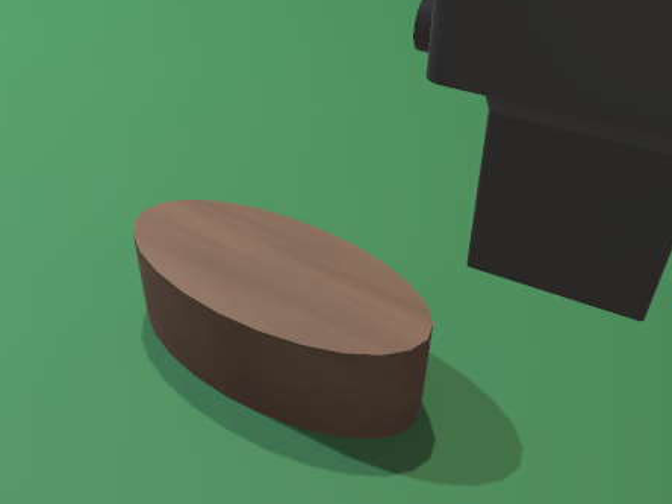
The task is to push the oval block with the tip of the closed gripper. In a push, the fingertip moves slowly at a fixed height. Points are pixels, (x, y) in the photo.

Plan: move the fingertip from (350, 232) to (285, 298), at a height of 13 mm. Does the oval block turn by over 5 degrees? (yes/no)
no
